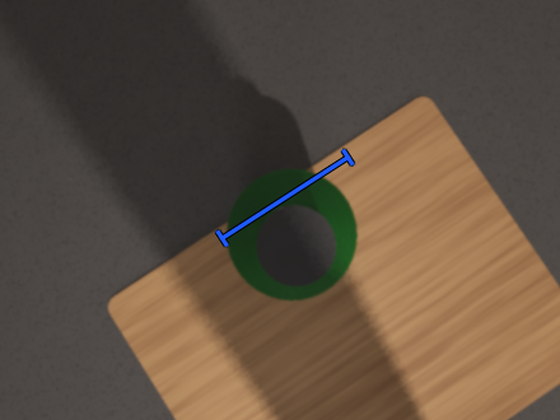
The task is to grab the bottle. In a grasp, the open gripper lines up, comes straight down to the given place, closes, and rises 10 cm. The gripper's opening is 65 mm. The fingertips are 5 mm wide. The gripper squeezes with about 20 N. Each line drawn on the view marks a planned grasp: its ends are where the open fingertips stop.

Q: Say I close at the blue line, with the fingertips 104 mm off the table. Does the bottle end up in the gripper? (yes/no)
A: no
